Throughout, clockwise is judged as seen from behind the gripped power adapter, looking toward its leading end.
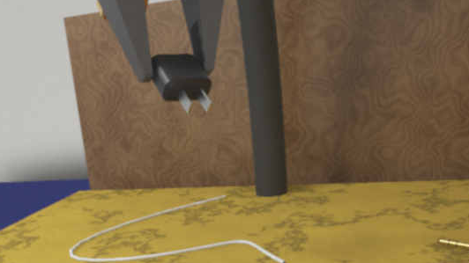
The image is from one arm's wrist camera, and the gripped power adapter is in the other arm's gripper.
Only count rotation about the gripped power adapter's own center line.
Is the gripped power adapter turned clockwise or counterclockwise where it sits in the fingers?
counterclockwise
